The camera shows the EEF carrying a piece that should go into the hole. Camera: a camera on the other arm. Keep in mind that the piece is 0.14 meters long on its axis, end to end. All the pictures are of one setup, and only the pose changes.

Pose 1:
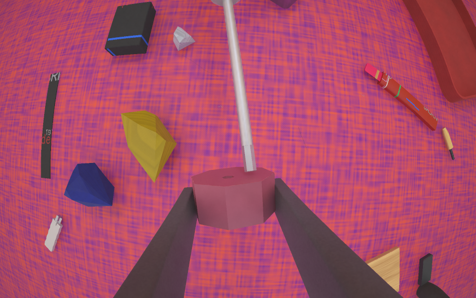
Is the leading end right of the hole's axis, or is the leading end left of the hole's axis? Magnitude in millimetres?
right, 8.8 mm
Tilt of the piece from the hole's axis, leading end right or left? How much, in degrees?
right, 3°
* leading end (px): (250, 171)
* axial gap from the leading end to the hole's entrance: 1.6 mm

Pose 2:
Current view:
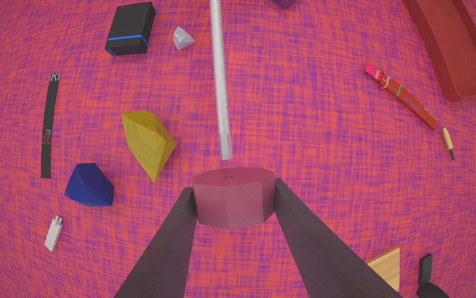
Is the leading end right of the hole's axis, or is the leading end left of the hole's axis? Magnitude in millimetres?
0.0 mm
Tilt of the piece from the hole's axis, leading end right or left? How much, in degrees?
0°
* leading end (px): (226, 159)
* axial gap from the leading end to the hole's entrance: 6.9 mm
